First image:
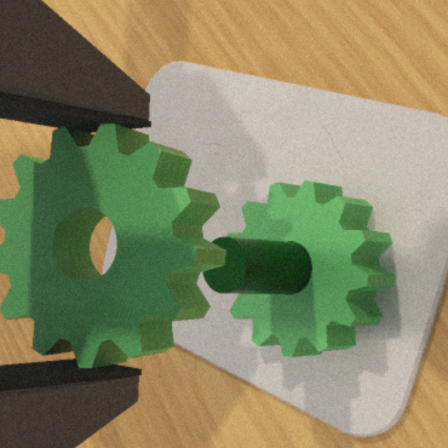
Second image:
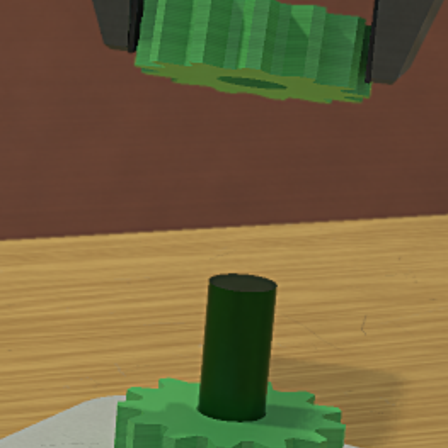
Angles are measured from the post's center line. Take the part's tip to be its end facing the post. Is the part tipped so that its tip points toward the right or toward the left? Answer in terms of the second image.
Its tip points toward the left.

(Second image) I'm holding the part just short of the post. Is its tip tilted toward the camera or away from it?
Toward the camera.

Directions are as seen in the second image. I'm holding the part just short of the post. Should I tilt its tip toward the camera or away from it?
Away from the camera.

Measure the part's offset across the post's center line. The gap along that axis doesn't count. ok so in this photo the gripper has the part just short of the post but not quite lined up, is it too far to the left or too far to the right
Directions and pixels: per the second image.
too far to the left

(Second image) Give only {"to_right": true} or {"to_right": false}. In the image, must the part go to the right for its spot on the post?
{"to_right": true}

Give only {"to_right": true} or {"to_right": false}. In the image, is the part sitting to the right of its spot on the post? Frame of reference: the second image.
{"to_right": false}

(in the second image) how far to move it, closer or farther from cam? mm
closer, 4 mm

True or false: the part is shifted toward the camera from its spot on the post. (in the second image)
False
